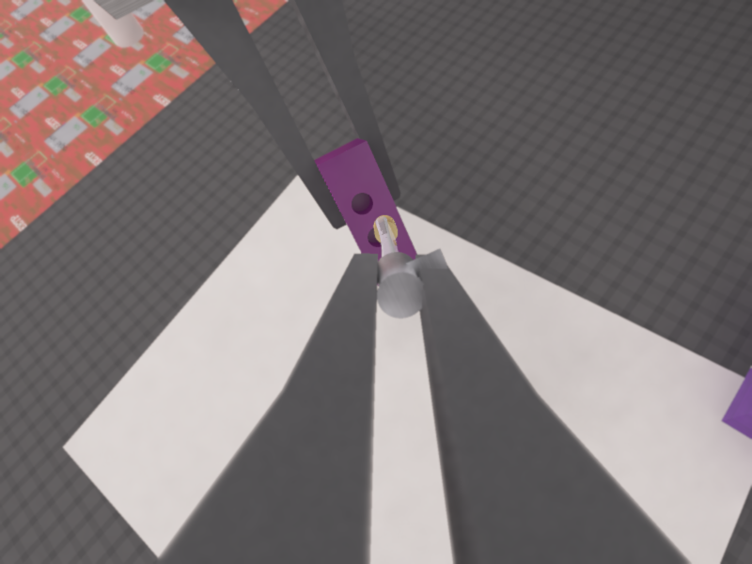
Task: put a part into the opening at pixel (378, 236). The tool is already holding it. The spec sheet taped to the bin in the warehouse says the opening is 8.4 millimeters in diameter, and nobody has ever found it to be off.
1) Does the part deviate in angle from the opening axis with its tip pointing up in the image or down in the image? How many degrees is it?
0.5° down
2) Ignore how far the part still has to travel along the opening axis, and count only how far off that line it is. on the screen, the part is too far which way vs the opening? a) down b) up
b
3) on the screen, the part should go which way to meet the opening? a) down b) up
a
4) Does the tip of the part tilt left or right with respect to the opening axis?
Right
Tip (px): (384, 225)
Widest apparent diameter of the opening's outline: 21 px
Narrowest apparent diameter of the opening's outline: 20 px
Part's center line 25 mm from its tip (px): (389, 245)
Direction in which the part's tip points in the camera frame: [-0.04, -0.34, 0.94]
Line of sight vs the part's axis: 13.0°
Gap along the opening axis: 21.5 mm
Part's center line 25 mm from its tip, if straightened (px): (402, 245)
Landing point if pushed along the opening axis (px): (373, 213)
